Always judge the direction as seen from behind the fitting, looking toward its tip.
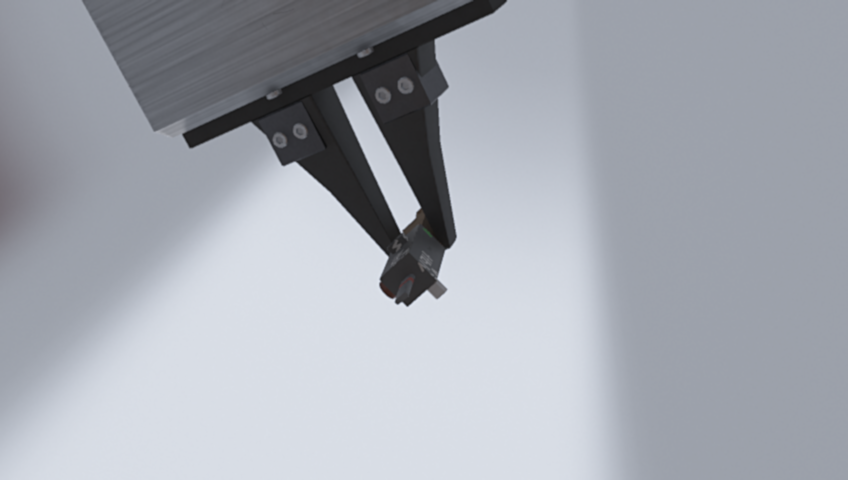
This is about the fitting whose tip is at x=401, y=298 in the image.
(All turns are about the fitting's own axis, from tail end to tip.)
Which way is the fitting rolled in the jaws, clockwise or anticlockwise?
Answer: clockwise

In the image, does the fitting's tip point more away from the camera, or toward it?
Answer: toward

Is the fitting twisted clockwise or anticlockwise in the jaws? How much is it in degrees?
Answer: clockwise, 19°
